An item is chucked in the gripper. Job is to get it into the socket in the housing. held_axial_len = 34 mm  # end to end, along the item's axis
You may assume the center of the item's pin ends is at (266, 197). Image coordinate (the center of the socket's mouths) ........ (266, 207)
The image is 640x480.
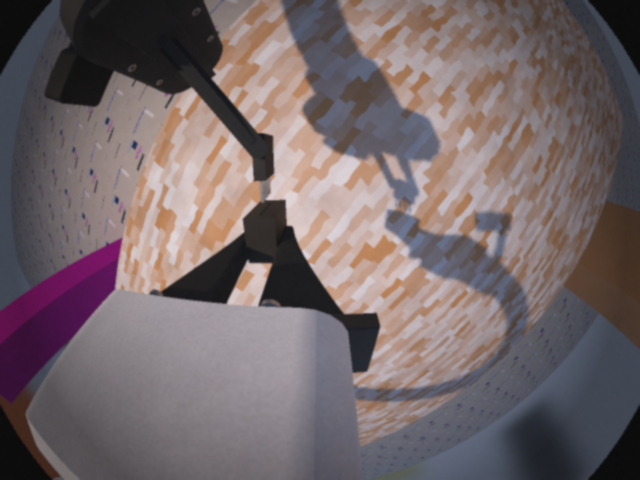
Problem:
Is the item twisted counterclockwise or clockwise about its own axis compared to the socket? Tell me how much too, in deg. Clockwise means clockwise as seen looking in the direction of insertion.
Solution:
counterclockwise, 2 deg

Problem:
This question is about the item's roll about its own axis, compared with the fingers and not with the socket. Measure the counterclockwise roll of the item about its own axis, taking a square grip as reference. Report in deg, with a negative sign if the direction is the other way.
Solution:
-10

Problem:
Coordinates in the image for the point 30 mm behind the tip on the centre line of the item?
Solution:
(263, 141)

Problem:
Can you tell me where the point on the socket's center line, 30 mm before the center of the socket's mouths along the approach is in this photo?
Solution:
(263, 151)

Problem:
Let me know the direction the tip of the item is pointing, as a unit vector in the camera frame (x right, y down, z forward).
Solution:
[0.00, 0.91, 0.40]

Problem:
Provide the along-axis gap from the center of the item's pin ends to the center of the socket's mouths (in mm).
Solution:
5.1 mm

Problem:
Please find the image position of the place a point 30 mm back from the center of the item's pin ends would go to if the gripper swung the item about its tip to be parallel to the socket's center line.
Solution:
(263, 141)

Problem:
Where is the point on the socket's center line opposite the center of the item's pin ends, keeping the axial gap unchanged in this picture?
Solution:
(266, 198)

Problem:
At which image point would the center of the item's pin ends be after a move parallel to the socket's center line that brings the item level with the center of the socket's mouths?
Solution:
(267, 206)

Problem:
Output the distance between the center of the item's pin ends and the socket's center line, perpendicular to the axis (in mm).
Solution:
2.8 mm
